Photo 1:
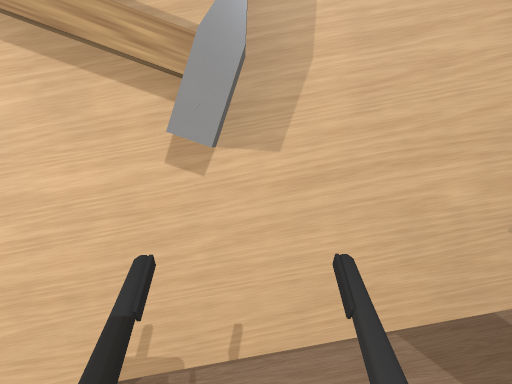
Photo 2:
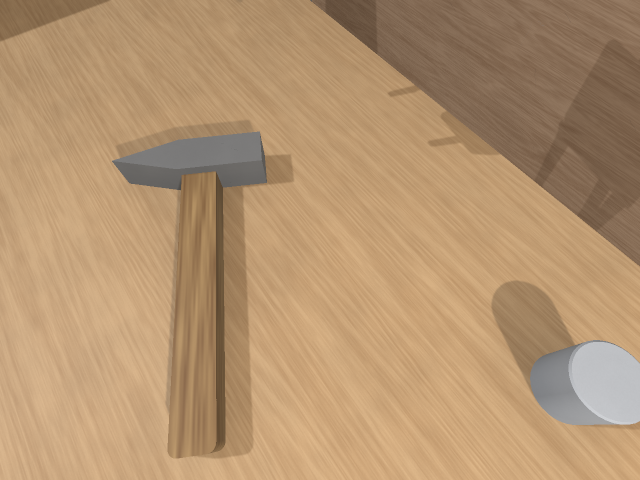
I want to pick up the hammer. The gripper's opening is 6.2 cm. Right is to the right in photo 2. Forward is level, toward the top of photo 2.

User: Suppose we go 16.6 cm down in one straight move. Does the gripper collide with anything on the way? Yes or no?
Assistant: Yes
